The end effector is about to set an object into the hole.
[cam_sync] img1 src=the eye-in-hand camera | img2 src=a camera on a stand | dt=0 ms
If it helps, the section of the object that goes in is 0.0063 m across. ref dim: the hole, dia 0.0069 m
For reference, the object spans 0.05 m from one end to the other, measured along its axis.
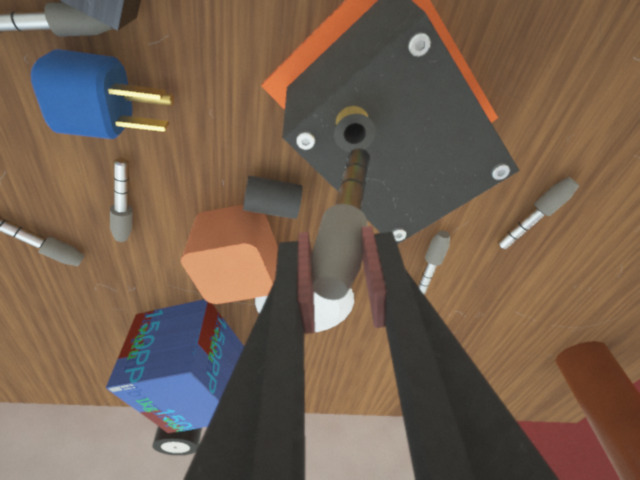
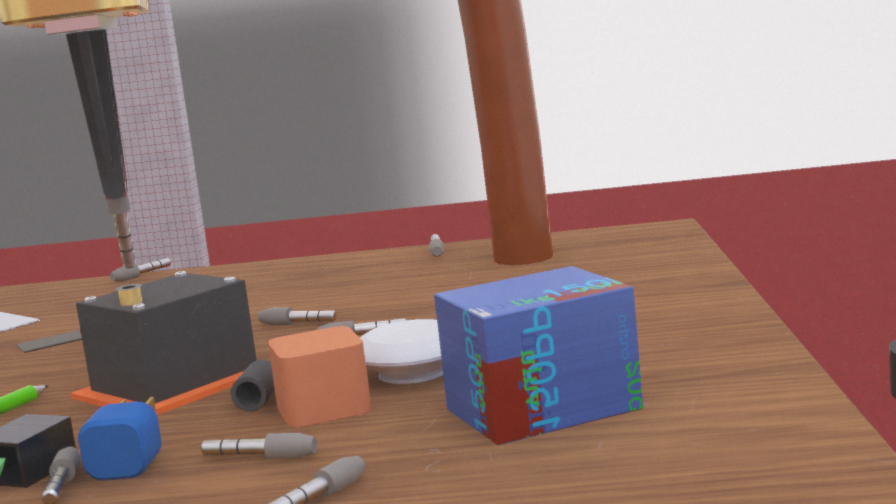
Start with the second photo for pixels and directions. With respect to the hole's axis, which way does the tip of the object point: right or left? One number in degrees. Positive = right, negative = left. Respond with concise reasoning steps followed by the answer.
Tip at (129, 266)
30 mm back along its center line: (119, 210)
If it were straight, that would be at (120, 206)
The difference has a component of 1.3 px left
At about 2.13 px/mm, that's 1.3 / 2.13 = 0.6 mm
Its tail end leans asin(0.6 / 30) = 1° that way, so its tip points right
=> +1
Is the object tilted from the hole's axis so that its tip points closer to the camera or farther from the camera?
Farther
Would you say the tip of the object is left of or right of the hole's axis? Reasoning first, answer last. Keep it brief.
Tip at (129, 266), hole at (128, 287)
Gap along the axis ≈ 10.2 mm
Pushed straight in, it lands at (133, 286)
Its miss has a component of 4.5 px right
Scale that way ≈ 2.09 px/mm
Offset = 4.5 / 2.09 = 2.2 mm
=> Right
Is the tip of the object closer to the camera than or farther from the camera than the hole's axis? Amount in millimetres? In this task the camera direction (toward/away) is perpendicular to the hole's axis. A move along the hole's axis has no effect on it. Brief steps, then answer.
The second photo: tip at (129, 266), hole at (128, 287)
The first photo: tip at (359, 156), hole at (354, 133)
Let g be the gap along the axis, d the offset away from the second photo's camera, and s the offset to the right in the second photo
s ≈ 2.2 mm
In the second photo it looks 10.0 mm out along the axis: 0.98 g + 0.19 d = 10.0
In the first photo it looks -0.2 mm across the axis (right is positive): 0.99 d - 0.1 s = -0.2
Solving: g = 10.2 mm, d = 0.0 mm
=> 0.0 mm
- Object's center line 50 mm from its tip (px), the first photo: (329, 288)
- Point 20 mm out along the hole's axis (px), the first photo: (362, 167)
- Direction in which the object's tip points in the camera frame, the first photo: [0.19, -0.67, 0.72]
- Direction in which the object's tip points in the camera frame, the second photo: [0.06, 0.91, 0.41]
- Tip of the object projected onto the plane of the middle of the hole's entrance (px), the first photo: (355, 140)
